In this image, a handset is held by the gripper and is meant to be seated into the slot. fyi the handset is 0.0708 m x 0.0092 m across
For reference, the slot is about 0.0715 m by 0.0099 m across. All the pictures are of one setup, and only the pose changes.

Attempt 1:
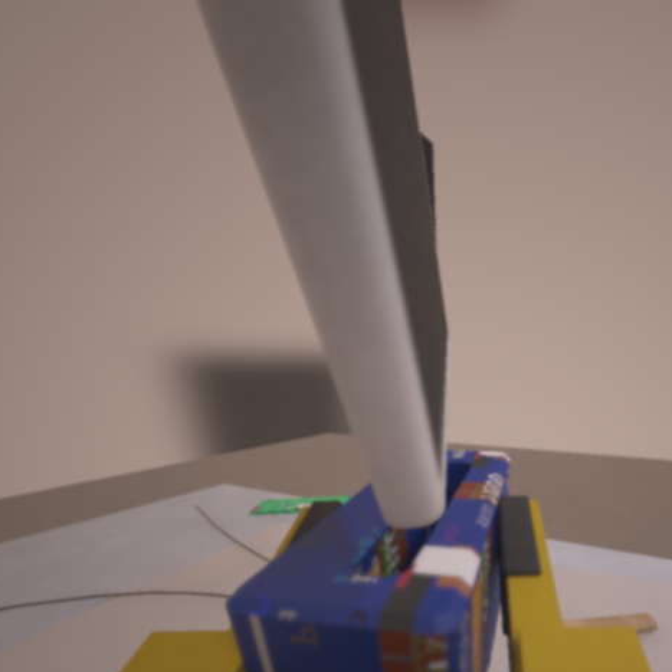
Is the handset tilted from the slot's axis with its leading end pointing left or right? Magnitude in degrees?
8° right

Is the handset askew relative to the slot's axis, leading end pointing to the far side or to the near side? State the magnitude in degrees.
20° to the far side

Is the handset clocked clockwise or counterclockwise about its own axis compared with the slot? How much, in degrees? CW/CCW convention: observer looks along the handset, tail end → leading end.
10° counterclockwise

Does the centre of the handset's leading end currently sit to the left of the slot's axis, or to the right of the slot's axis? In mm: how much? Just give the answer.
0.3 mm right
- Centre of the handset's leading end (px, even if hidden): (427, 412)
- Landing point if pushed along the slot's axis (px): (431, 508)

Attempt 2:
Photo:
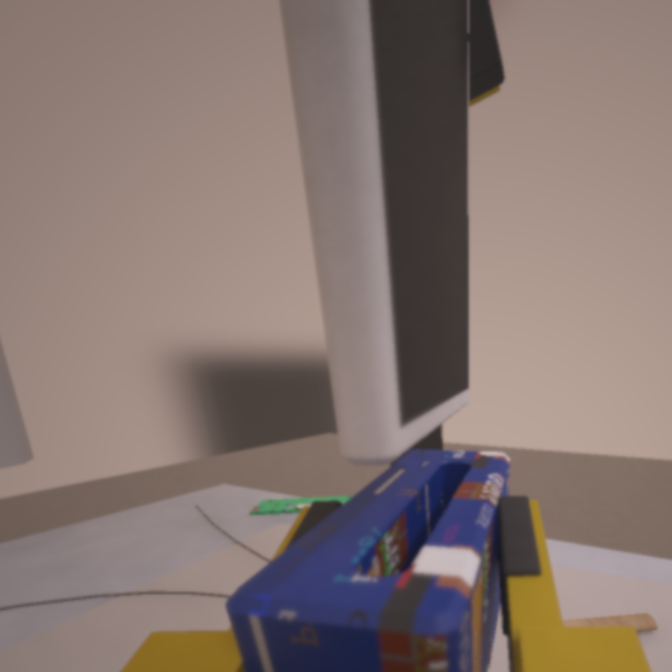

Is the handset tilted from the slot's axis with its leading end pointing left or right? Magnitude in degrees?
0°

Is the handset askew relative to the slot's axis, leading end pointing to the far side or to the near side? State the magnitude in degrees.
0°

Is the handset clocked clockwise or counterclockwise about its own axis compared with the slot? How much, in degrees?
0°

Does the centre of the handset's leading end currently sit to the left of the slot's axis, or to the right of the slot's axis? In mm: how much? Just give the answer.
0.0 mm
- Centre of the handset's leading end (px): (426, 424)
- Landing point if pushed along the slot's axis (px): (430, 498)
